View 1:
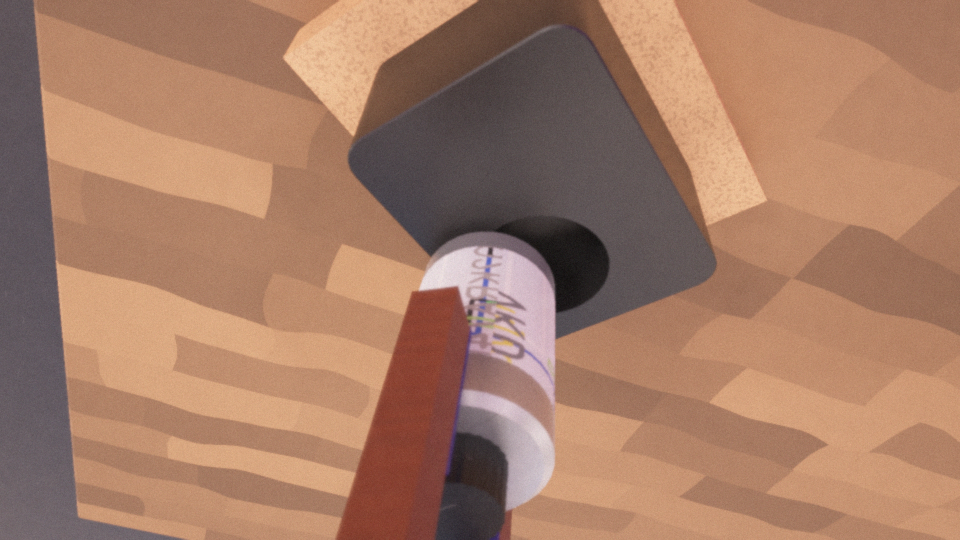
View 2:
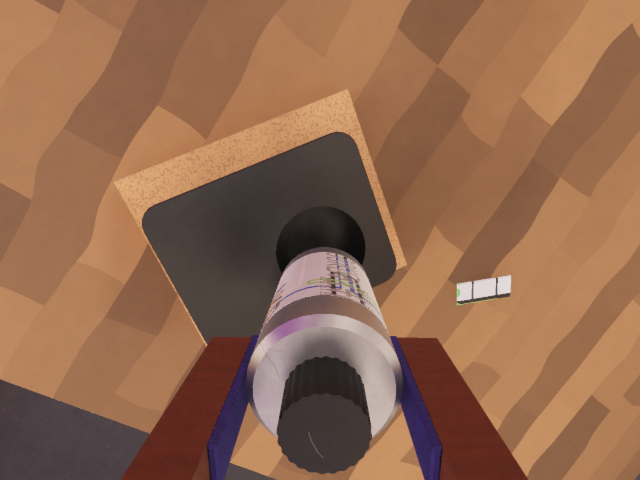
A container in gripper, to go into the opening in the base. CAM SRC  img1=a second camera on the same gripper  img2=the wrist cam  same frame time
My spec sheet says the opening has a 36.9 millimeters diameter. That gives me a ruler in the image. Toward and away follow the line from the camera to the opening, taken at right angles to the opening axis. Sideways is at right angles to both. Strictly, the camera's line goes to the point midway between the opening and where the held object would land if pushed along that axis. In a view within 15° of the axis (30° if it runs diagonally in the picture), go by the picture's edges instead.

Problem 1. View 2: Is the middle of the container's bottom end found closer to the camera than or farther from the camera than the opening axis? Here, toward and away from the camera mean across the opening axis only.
Farther
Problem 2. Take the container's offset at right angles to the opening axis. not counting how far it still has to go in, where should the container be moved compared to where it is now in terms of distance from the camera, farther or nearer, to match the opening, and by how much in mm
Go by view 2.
nearer, 13.0 mm
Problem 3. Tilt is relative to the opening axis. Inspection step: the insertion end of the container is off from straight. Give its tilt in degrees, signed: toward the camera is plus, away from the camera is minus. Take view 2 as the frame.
-5.3°
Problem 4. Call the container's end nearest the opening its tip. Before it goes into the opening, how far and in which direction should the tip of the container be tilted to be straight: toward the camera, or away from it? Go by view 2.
5.3° toward the camera
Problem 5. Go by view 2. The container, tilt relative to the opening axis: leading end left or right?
Right
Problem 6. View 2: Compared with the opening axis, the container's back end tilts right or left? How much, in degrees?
9.1° left
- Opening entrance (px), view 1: (541, 268)
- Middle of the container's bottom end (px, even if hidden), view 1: (489, 284)
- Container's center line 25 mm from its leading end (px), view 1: (481, 342)
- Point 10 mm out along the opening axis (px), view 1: (542, 294)
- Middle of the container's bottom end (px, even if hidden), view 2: (324, 288)
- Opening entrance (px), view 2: (321, 251)
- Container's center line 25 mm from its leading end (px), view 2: (324, 316)
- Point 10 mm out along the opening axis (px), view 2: (326, 258)
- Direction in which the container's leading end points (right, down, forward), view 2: [0.01, -0.22, 0.97]
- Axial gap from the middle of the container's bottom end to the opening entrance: 3.8 mm
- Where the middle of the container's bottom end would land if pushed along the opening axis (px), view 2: (322, 285)
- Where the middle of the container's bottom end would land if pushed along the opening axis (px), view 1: (489, 275)
